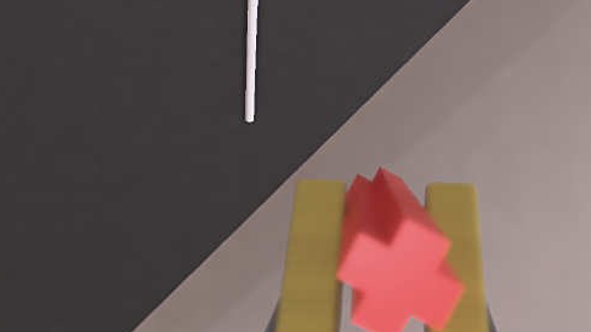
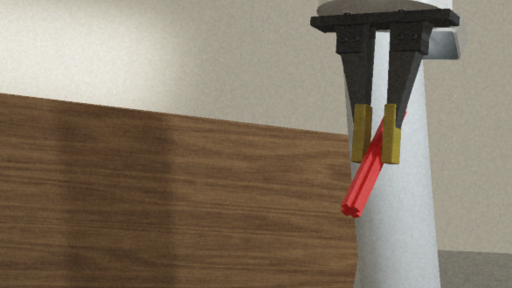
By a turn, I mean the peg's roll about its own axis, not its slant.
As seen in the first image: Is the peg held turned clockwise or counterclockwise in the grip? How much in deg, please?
26 degrees clockwise
